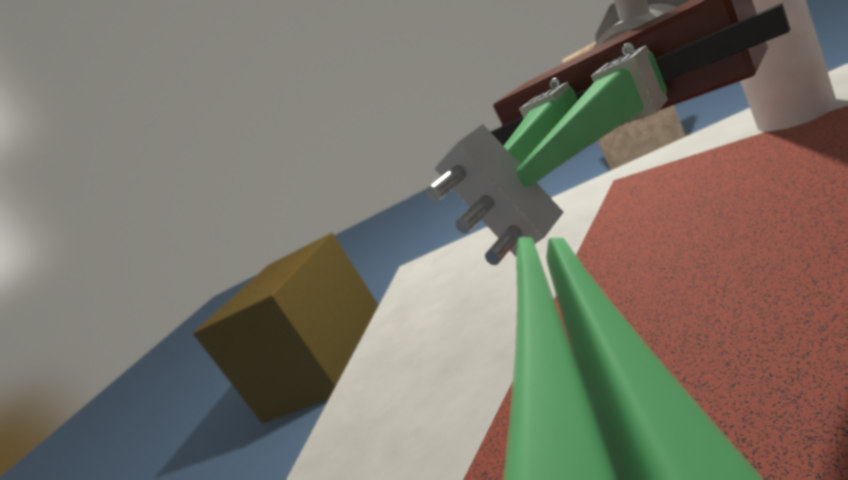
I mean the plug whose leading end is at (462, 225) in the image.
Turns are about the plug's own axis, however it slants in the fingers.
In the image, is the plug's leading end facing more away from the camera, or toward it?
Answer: toward
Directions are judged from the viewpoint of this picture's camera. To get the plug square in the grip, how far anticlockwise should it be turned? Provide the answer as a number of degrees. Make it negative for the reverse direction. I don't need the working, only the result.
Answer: -19.0
